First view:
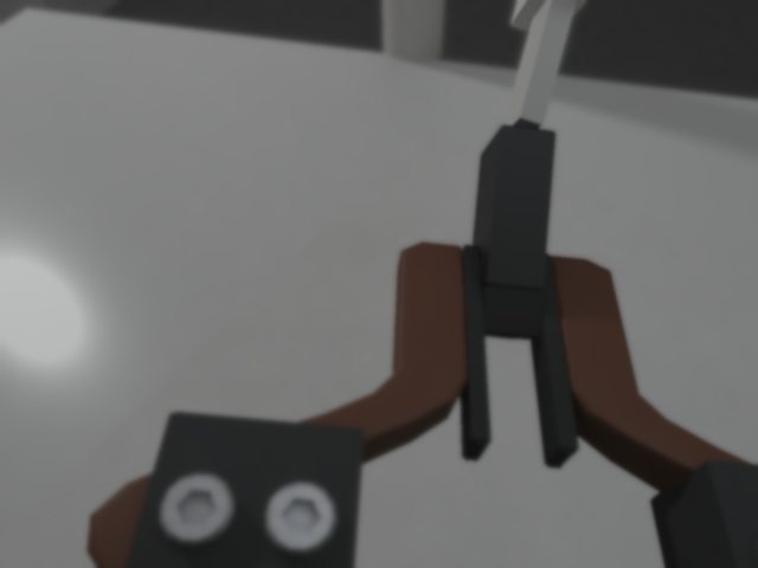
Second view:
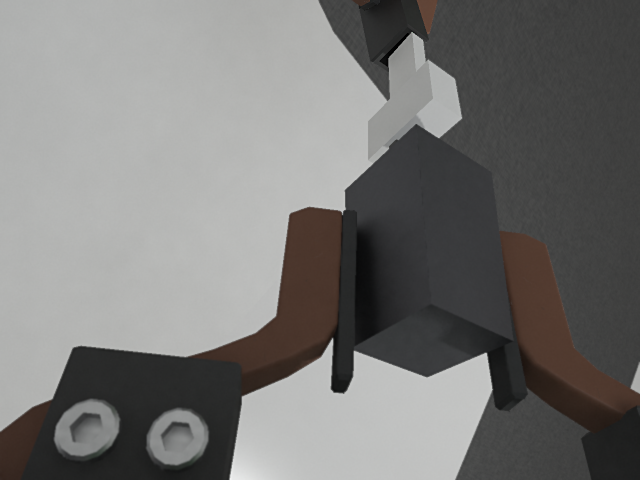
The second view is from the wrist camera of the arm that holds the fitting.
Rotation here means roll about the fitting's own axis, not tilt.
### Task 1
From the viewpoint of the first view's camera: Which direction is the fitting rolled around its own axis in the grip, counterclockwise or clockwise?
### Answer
Counterclockwise
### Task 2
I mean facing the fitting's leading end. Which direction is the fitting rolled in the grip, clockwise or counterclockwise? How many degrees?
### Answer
Counterclockwise, 27°
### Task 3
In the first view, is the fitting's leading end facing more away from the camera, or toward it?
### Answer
Toward
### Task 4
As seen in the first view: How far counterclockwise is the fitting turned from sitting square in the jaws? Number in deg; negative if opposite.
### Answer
+27
